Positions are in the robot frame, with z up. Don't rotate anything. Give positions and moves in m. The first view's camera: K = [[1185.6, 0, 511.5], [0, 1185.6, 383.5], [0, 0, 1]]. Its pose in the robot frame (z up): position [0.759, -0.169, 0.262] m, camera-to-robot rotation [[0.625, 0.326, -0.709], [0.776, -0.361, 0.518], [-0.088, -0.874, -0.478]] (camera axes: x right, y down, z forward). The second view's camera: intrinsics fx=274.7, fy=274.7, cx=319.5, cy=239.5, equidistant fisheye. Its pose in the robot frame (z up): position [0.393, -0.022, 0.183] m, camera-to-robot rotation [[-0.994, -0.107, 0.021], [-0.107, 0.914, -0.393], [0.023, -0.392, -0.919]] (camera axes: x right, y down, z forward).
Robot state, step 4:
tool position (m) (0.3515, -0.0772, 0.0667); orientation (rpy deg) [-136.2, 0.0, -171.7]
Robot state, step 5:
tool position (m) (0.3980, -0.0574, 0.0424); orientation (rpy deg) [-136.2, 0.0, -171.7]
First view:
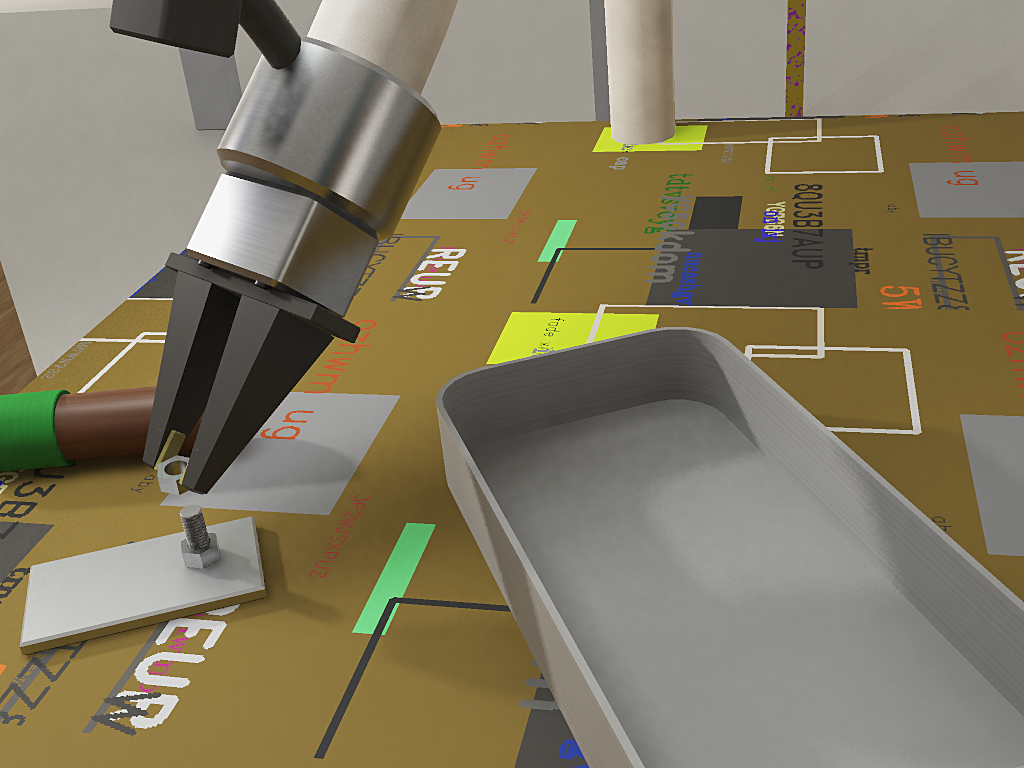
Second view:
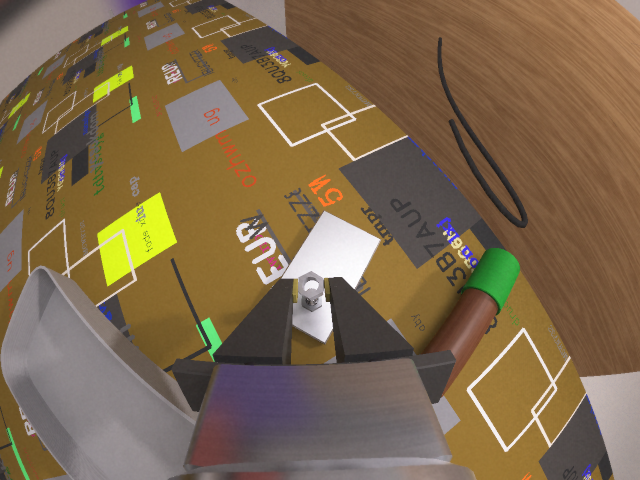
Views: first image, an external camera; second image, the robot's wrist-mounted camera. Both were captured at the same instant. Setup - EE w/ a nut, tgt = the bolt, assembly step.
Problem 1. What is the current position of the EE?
(0.3980, -0.0574, 0.0424)
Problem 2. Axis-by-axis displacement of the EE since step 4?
(0.0465, 0.0198, -0.0243)
